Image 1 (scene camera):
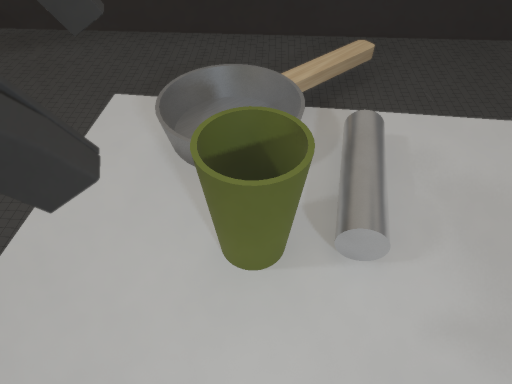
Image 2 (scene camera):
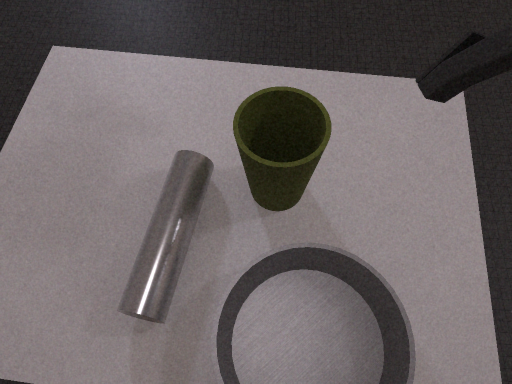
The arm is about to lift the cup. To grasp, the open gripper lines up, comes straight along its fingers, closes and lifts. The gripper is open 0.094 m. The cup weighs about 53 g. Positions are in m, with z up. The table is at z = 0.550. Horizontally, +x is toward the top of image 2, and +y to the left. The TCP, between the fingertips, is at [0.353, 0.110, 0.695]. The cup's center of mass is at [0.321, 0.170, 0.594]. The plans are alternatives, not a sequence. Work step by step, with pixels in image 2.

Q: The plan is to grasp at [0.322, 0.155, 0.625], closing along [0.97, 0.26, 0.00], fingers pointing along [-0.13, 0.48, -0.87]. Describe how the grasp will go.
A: Open fingertips: [283, 86] and [324, 194]
Their height above the table: 0.075 m
Way in: clear.
The fingers overlap it by 0.022 m from their tips.
Width at the pads: 0.059 m
Once gripped, the pads press on it about 10° from head-on.
Weight: about 53 g
Center of mass: [279, 161]
The pads can hold that.
Answer: It's held firmly, and lifts cleanly.

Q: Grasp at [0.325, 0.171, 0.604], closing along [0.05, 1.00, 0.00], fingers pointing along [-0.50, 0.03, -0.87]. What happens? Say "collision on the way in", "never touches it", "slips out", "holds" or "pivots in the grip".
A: Open fingertips: [215, 147] and [340, 152]
Their height above the table: 0.054 m
Way in: clear.
The fingers overlap it by 0.047 m from their tips.
Width at the pads: 0.060 m
Once gripped, the pads press on it about 10° from head-on.
Weight: about 53 g
Center of mass: [279, 161]
The pads can hold that.
Answer: holds

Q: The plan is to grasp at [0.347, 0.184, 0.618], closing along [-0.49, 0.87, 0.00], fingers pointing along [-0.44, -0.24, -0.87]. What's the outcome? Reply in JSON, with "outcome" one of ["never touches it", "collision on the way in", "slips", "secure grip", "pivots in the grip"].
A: Open fingertips: [203, 140] and [313, 90]
Their height above the table: 0.068 m
Way in: clear.
The fingers overlap it by 0.019 m from their tips.
They meet a corner or a slope.
That's too steep for friction to hold.
Answer: {"outcome": "slips"}
